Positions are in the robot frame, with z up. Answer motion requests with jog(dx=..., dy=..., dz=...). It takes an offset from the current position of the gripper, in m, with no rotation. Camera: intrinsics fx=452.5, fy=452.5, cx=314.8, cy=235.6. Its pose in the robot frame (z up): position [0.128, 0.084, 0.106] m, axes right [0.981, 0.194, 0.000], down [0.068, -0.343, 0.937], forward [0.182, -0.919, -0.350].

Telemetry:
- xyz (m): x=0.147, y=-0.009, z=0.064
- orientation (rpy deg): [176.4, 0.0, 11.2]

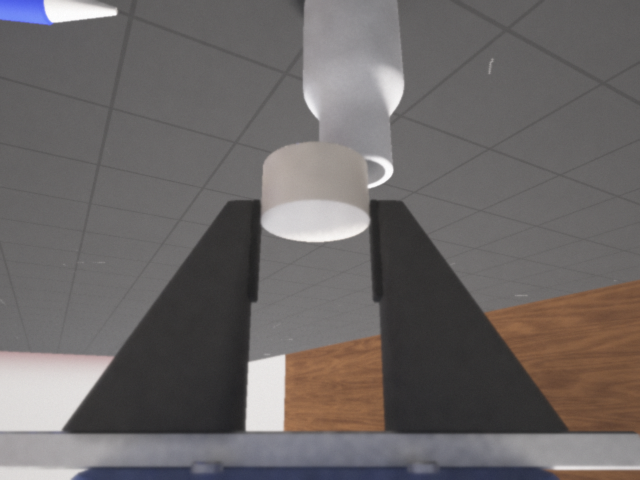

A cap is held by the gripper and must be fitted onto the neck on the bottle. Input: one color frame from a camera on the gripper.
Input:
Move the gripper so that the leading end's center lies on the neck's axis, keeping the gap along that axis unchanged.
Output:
jog(dx=0.011, dy=-0.002, dz=0.000)
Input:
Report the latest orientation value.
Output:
[176.4, 0.0, 11.2]
